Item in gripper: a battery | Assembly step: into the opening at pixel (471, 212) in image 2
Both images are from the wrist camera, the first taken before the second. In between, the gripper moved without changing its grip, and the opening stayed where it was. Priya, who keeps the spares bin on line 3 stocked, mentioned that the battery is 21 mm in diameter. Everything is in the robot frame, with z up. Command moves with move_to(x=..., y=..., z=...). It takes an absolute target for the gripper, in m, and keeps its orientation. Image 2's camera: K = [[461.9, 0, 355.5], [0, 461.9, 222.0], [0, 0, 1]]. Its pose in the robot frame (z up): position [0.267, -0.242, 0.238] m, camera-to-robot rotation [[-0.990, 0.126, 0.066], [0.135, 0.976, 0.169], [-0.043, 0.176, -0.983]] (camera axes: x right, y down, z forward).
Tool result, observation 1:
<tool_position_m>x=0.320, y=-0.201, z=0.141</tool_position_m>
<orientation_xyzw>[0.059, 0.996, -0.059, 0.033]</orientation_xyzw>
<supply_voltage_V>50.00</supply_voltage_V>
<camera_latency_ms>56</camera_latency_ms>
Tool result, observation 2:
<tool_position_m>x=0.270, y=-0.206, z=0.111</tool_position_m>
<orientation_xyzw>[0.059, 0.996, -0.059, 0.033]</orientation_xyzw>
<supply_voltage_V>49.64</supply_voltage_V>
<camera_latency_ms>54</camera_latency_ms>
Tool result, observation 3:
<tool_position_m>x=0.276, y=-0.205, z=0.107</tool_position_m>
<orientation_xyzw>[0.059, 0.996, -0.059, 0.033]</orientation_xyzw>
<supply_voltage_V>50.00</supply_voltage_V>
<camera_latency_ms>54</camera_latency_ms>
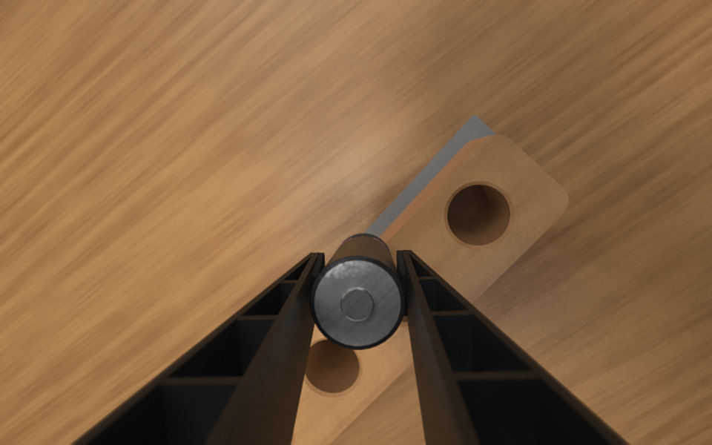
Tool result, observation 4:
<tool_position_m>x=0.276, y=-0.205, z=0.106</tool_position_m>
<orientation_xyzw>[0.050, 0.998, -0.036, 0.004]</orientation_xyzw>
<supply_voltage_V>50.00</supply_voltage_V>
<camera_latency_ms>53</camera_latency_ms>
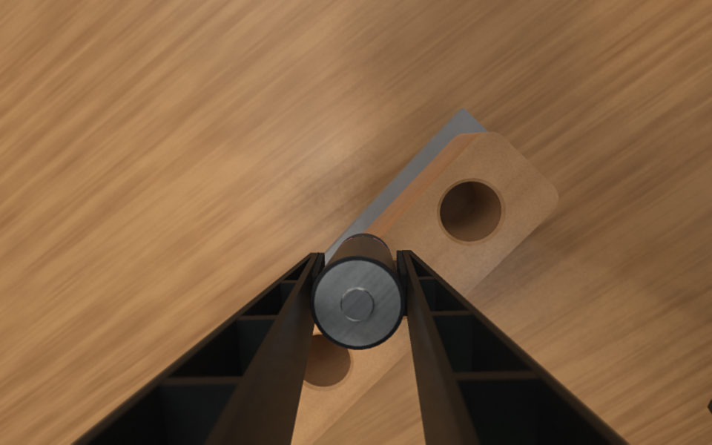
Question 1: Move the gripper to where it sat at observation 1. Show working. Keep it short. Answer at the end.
Now at x=0.276, y=-0.205, z=0.106
Move by x=0.044, y=0.004, z=0.035
x: 0.276 + 0.044 = 0.320
y: -0.205 + 0.004 = -0.201
z: 0.106 + 0.035 = 0.141
So: move_to(x=0.320, y=-0.201, z=0.141)
